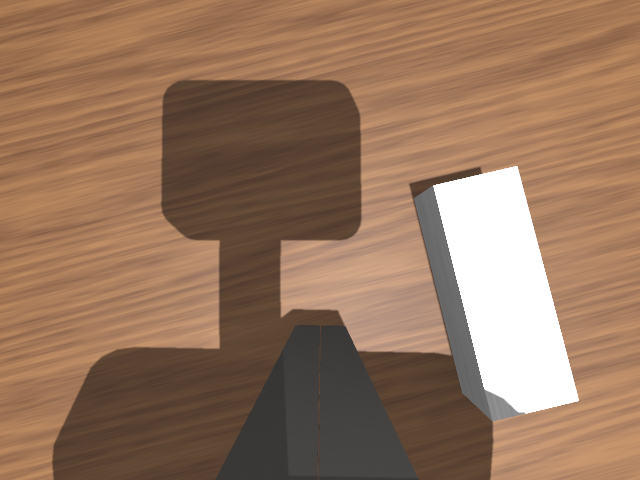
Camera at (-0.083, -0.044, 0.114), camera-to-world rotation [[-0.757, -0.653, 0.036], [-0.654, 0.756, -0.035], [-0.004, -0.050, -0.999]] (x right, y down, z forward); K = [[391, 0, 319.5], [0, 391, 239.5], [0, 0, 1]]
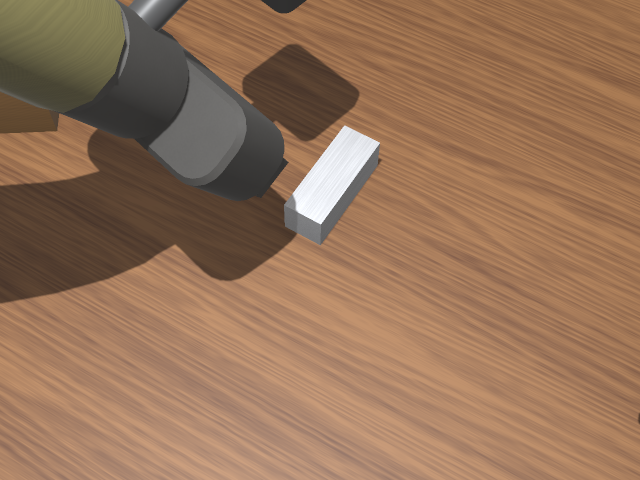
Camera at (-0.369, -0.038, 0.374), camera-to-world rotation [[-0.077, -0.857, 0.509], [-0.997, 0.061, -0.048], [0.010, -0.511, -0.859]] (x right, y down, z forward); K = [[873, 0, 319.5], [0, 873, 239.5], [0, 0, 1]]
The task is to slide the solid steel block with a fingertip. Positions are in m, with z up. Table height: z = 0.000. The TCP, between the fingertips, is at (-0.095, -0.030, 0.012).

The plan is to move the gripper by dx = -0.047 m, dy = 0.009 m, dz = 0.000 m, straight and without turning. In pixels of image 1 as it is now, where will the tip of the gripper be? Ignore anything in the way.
(439, 479)

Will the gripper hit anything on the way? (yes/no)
no

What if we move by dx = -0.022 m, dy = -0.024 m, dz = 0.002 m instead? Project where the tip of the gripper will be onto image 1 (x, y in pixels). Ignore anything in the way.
(450, 316)

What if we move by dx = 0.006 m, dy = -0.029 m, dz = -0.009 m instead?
(369, 233)
